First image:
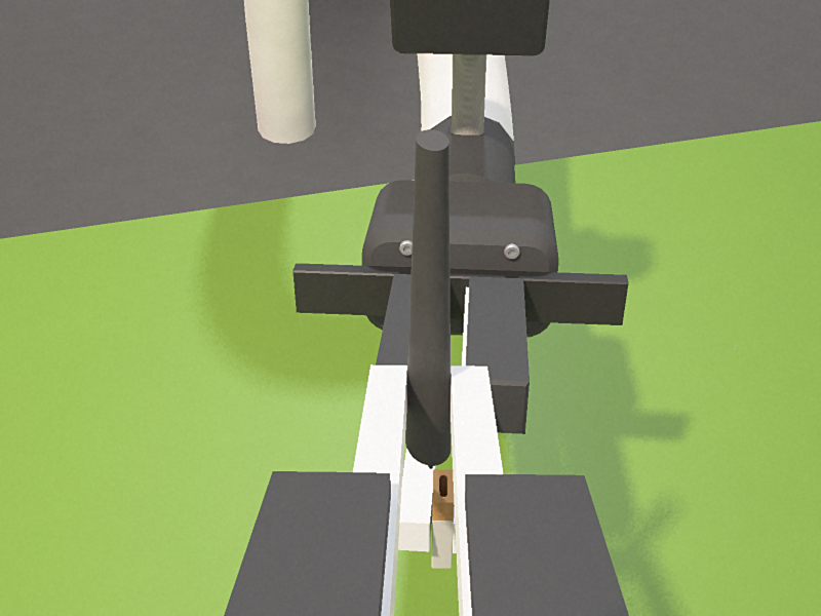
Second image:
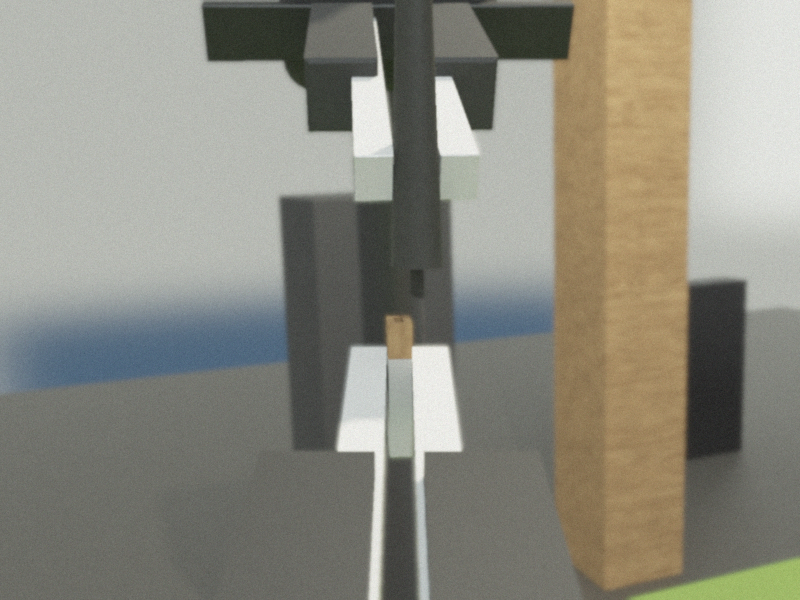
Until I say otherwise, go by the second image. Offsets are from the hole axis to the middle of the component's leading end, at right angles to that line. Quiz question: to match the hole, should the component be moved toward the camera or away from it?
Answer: Away from it

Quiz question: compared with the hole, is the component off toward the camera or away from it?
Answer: Toward it

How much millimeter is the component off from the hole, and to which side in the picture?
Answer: 4 mm to the right
